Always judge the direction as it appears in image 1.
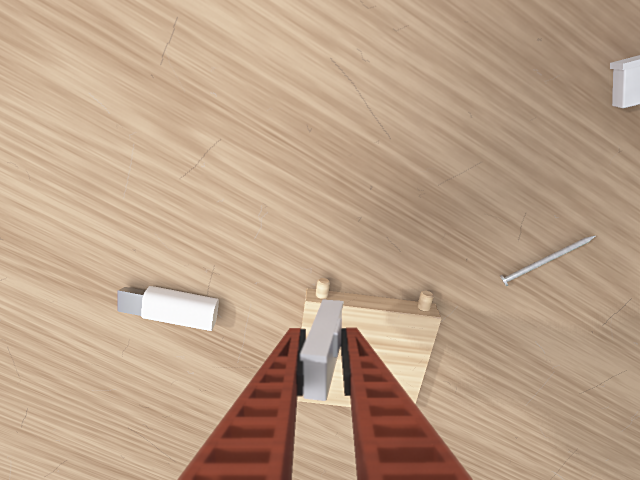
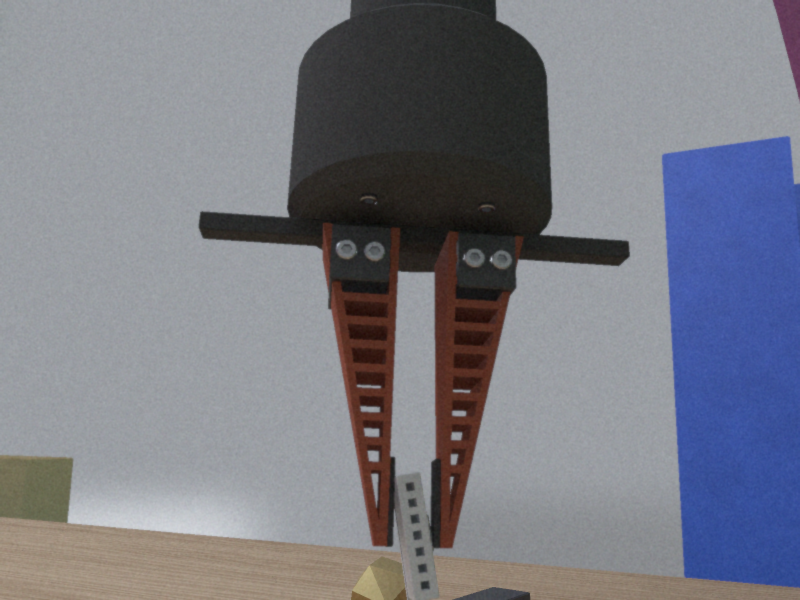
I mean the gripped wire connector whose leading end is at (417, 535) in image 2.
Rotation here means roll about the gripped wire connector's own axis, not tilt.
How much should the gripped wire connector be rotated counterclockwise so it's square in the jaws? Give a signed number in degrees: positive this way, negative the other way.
10

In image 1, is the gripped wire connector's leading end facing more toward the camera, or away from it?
Away
